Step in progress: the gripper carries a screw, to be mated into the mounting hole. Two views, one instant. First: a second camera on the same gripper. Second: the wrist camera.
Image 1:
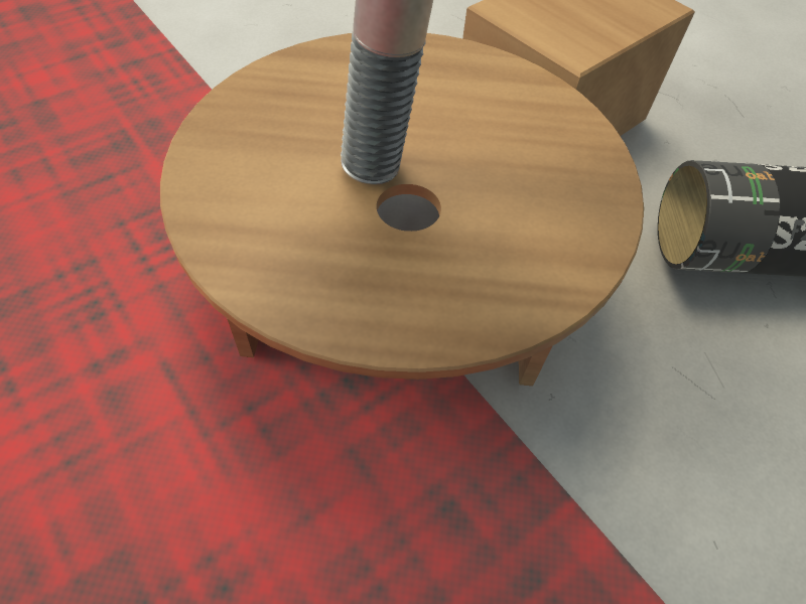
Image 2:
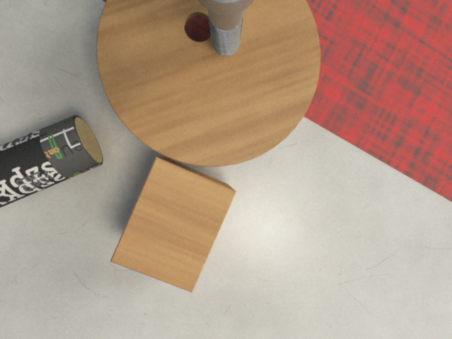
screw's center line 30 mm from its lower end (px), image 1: [390, 22]
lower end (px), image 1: [370, 164]
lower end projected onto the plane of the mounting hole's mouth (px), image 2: [225, 43]
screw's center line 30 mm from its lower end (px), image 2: [226, 9]
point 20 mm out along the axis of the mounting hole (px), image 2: [199, 2]
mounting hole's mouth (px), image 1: [408, 206]
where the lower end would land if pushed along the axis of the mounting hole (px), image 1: [370, 167]
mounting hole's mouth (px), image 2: [198, 27]

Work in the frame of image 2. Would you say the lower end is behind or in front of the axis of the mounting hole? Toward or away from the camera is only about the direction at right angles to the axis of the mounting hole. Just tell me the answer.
in front

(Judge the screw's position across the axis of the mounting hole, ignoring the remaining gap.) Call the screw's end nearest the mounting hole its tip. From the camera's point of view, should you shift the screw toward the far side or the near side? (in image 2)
The far side
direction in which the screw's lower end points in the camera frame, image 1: [-0.15, 0.55, 0.82]
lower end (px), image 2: [226, 42]

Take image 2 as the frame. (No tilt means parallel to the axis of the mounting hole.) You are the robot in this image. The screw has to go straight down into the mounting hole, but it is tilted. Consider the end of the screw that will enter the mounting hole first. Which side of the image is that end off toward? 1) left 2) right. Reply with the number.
2
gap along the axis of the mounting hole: 0.7 mm

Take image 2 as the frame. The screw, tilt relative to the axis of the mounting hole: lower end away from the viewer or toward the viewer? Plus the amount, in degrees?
away, 2 degrees

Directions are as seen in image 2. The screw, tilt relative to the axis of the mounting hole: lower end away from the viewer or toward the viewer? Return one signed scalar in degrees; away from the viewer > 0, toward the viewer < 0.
2
